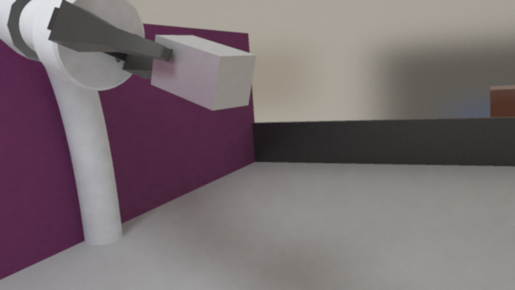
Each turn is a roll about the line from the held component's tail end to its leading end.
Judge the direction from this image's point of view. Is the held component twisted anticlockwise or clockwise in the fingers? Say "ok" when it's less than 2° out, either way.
Anticlockwise

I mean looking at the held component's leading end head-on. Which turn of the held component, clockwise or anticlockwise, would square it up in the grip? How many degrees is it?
Clockwise, 21°

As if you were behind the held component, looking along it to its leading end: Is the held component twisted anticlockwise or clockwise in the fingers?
Clockwise
